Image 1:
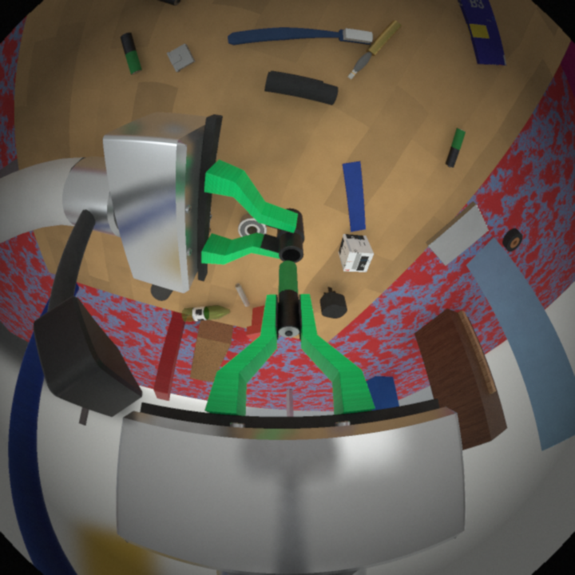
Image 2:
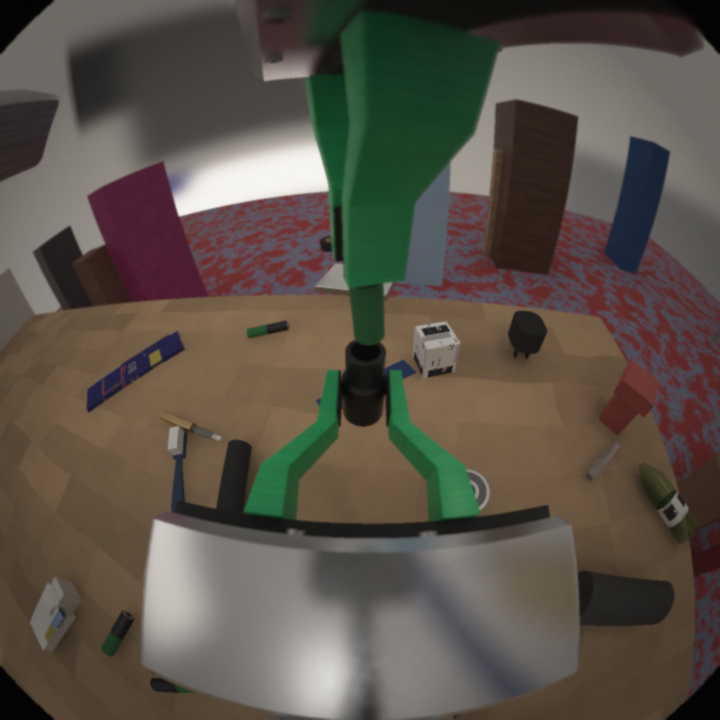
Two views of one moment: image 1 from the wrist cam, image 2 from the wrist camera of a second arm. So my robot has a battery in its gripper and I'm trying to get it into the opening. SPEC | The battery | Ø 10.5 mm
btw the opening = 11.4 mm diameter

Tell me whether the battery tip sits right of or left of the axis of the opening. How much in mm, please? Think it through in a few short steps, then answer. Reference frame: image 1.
Tip at (287, 267), opening at (291, 255)
Gap along the axis ≈ 8.8 mm
Pushed straight in, it lands at (287, 256)
Its miss has a component of 3.4 px left
Scale that way ≈ 1.64 px/mm
Offset = 3.4 / 1.64 = 2.1 mm
=> 2.1 mm left

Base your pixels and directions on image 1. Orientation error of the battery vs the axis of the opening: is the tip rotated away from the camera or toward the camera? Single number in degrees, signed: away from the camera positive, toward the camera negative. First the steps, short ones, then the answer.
Tip at (287, 267)
30 mm back along its center line: (288, 308)
If it were straight, that would be at (288, 311)
The difference has a component of 2.9 px toward the camera
At about 1.02 px/mm, that's 2.9 / 1.02 = 2.8 mm
Its back end leans asin(2.8 / 30) = 5° that way, so its tip points away from the camera
=> 5

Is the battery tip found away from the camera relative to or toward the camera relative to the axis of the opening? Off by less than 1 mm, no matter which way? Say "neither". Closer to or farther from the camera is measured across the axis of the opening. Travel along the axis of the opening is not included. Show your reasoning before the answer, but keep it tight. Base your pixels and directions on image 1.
Image 1: tip at (287, 267), opening at (291, 255)
Image 2: tip at (369, 335), opening at (365, 350)
Let g be the gap along the axis, d the offset away from image 1's camera, and s the offset to the right in image 1
s ≈ -2.1 mm
In image 1 it looks 6.6 mm out along the axis: 0.72 g + 0.7 d + 0.01 s = 6.6
In image 2 it looks 1.1 mm across the axis (right is positive): 0.95 d - 0.32 s = 1.1
Solving: g = 8.8 mm, d = 0.5 mm
=> neither

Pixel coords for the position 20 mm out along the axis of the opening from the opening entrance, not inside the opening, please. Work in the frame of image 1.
(291, 281)

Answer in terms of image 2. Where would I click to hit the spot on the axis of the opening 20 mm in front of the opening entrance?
(367, 305)

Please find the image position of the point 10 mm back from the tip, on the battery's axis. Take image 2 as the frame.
(367, 312)

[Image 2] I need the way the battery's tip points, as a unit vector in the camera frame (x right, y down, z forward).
[0.07, 0.69, 0.72]

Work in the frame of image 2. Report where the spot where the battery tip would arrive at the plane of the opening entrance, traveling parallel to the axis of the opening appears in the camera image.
(368, 353)
